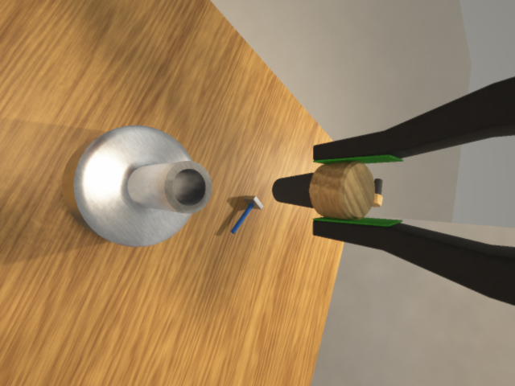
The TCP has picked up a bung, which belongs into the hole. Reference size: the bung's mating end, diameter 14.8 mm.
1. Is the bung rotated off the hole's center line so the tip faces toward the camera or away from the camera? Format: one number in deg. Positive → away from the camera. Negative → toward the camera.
7.1
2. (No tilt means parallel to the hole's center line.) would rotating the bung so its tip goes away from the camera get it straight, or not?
no
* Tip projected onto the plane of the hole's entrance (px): (255, 189)
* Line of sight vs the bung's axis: 41.7°
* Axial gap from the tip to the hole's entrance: 17.7 mm
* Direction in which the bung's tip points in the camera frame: [-0.61, -0.01, 0.80]
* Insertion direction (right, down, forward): [-0.70, -0.03, 0.71]
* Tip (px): (281, 190)
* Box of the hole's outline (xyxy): [172, 168, 205, 205]
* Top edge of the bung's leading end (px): (281, 178)
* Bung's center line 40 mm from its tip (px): (357, 190)
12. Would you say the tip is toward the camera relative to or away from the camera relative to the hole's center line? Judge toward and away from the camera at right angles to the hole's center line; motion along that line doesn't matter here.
Away
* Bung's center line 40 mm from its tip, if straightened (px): (364, 192)
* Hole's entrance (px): (189, 187)
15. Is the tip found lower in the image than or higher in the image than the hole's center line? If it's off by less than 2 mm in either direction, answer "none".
none
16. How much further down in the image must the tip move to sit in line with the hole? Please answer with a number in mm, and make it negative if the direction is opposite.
-0.6
